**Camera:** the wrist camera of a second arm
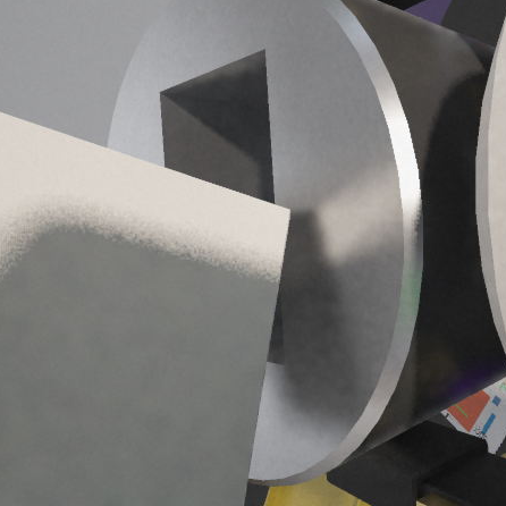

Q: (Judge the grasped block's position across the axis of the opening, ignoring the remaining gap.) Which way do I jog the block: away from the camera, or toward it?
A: away
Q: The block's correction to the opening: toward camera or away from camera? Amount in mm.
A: Away from camera, 6.6 mm.
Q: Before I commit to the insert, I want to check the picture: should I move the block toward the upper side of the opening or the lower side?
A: Move it toward the upper side in the picture.
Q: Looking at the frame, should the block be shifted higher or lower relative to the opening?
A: Higher
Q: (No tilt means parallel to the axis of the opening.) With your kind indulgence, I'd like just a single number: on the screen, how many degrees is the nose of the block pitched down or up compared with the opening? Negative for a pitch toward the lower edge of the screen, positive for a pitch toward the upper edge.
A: -16°
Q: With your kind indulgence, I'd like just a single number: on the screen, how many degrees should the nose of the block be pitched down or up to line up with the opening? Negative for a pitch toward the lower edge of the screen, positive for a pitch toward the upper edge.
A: +16°
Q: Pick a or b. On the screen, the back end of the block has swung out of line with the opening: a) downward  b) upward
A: b
